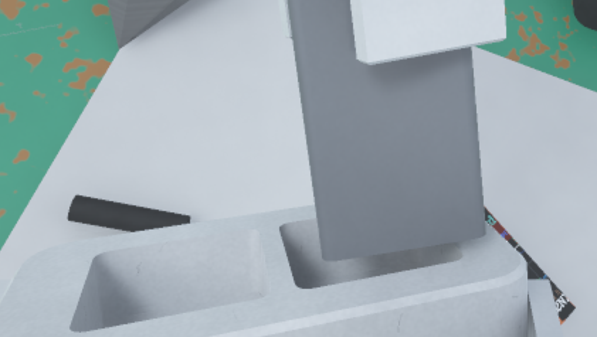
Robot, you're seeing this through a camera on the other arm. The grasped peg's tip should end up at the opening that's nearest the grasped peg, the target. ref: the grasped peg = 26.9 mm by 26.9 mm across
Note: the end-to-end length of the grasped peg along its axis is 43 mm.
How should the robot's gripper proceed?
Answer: Tilt the grasped peg's back end 3° right, pivoting on its leading end. Twist it 9° counterclockwise, as seen from its back end. Move the grasped peg 0.58 cm left and 0.16 cm to the near side. Then guide it straight in.

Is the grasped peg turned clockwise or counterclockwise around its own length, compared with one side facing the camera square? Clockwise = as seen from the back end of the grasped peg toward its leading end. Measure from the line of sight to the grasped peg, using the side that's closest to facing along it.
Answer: counterclockwise
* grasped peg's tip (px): x=397, y=217
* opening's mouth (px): x=365, y=240
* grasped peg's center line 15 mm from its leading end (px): x=388, y=136
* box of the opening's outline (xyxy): [277, 201, 467, 291]
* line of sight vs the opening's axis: 66°
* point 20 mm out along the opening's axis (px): x=359, y=130
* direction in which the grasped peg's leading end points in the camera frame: [0.09, 0.97, 0.22]
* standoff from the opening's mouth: 0.33 cm
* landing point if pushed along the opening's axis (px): x=398, y=234
